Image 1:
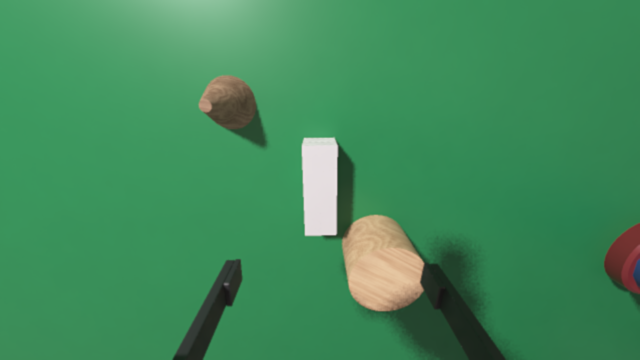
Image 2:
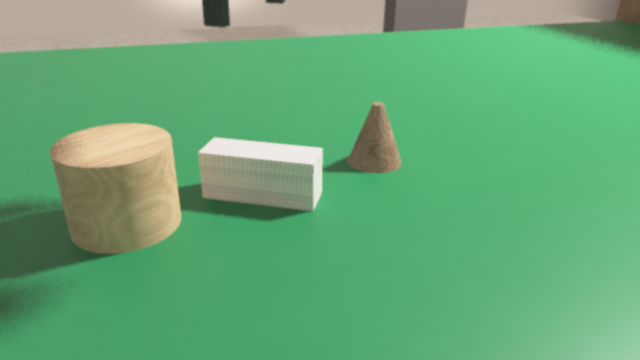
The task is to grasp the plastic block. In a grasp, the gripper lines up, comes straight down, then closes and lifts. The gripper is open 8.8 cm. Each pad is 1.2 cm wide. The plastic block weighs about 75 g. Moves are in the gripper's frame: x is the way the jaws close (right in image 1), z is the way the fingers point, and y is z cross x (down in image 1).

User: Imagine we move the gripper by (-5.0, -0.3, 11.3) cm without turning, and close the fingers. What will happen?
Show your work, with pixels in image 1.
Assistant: Open fingertips: (223, 181) and (319, 183)
Their height above the table: 1.7 cm
Way in: a finger hits the plastic block at (321, 185).
Answer: A finger hits the plastic block on the way in.

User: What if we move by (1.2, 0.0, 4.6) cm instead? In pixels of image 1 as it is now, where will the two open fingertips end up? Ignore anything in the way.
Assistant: (280, 222) and (411, 225)
